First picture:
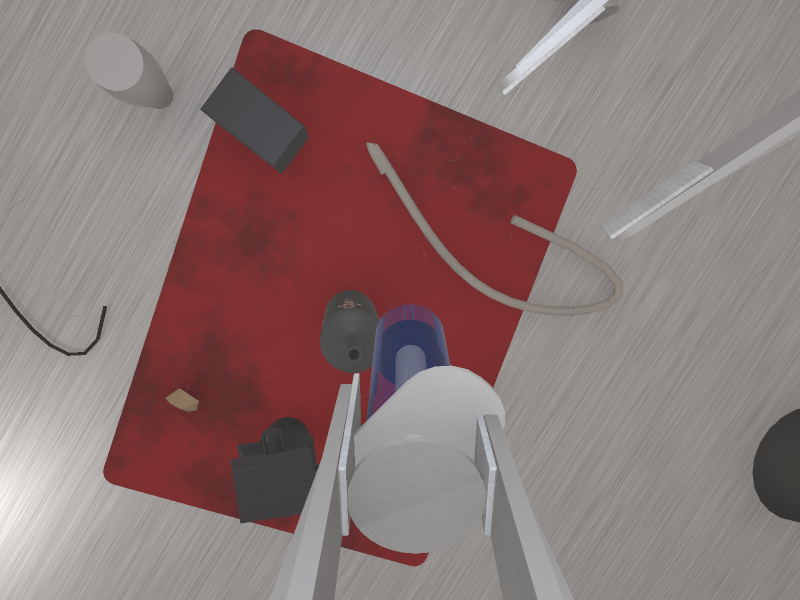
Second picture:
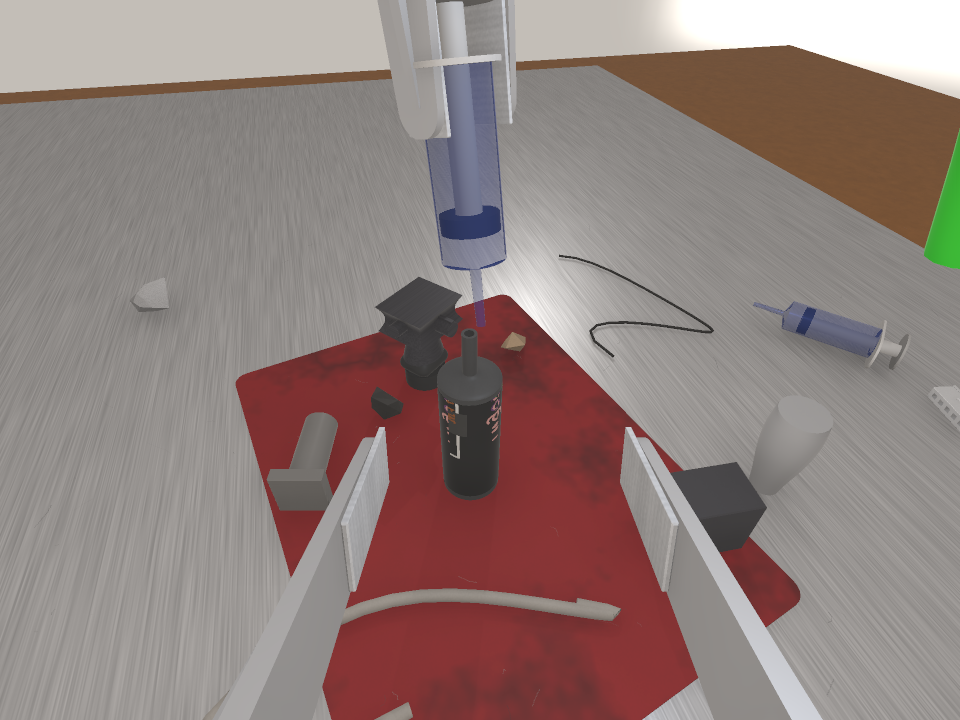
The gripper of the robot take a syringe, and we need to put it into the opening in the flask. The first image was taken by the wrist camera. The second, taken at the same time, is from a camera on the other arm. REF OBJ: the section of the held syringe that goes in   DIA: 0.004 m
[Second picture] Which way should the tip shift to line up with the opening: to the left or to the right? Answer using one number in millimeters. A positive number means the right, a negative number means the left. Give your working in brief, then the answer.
Tip at [481, 325], opening at [469, 333]
Gap along the axis ≈ 28.8 mm
Pushed straight in, it lands at [480, 382]
Its miss has a component of 11.3 px to the right
Scale that way ≈ 2.4 px/mm
Offset = 11.3 / 2.4 = 4.7 mm
=> -4.7

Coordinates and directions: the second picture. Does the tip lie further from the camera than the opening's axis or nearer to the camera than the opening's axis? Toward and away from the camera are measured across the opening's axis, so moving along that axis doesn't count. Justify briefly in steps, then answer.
The second picture: tip at [481, 325], opening at [469, 333]
The first picture: tip at [408, 307], opening at [354, 354]
Let g be the gap along the axis, d the offset away from the second picture's camera, and s the offset to the right in the second picture
s ≈ 4.7 mm
In the second picture it looks 2.9 mm out along the axis: 0.77 g + 0.63 d - 0.01 s = 2.9
In the first picture it looks 21.4 mm across the axis (right is positive): -0.79 d - 0.61 s = 21.4
Solving: g = 29.0 mm, d = -30.7 mm
=> nearer

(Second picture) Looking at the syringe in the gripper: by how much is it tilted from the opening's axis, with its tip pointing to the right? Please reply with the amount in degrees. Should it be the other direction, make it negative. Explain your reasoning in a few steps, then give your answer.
Tip at [481, 325]
50 mm back along its center line: [466, 182]
If it were straight, that would be at [482, 194]
The difference has a component of 15.9 px to the left
At about 3.24 px/mm, that's 15.9 / 3.24 = 4.9 mm
Its back end leans asin(4.9 / 50) = 6° that way, so its tip points to the right
=> 6

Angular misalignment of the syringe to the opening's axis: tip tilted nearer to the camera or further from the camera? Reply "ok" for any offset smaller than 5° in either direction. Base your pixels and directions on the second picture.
nearer
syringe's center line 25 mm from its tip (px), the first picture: [409, 336]
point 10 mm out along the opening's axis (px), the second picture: [469, 315]
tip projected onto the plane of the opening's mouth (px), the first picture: [400, 297]

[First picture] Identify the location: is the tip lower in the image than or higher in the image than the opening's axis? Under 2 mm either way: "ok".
higher

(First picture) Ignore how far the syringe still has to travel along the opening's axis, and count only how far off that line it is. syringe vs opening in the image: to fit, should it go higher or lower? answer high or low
low

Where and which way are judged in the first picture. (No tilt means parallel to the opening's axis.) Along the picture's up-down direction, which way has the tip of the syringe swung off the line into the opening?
Upward
